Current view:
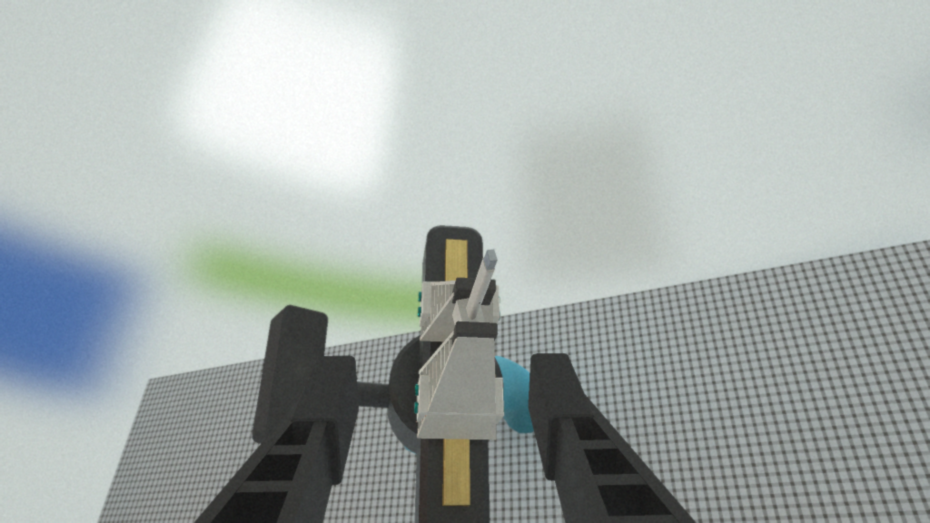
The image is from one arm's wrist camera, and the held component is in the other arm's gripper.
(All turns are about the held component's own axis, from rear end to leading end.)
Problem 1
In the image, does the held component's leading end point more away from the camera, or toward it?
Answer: Toward
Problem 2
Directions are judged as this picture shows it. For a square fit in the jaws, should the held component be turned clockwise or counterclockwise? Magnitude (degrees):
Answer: Clockwise, 13°
